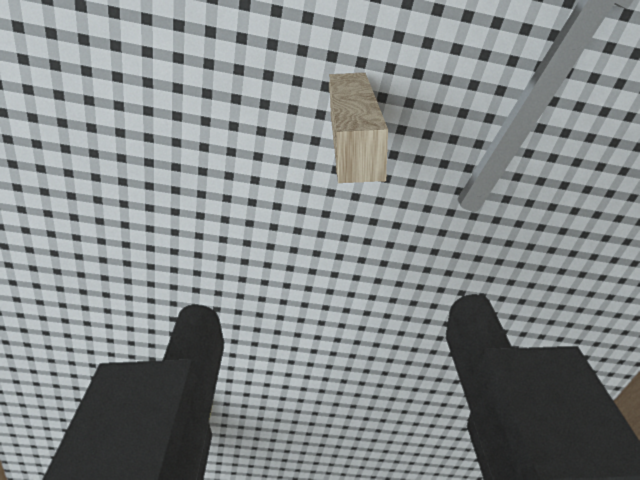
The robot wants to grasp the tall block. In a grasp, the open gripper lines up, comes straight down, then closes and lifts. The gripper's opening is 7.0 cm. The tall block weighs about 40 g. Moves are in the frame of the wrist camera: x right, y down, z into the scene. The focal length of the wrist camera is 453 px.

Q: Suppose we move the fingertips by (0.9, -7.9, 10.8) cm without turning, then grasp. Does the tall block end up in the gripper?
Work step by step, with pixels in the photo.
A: Open fingertips: (281, 146) and (408, 141)
Their height above the table: 6.9 cm
Way in: clear.
The fingers overlap it by 3.6 cm from their tips.
Width at the pads: 2.5 cm
Once gripped, the pads press on it head-on.
Weight: about 40 g
Center of mass: (353, 120), 0.8 cm horizontally from the middle of where it's gripped
The pads can hold that.
Answer: Yes

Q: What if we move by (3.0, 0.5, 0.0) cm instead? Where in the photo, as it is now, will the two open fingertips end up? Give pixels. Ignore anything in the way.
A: (319, 343) and (542, 335)

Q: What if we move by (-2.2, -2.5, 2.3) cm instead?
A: (175, 247) and (367, 240)

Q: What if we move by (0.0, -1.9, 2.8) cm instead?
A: (239, 263) and (425, 256)

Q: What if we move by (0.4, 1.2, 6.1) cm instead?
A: (261, 327) and (417, 321)
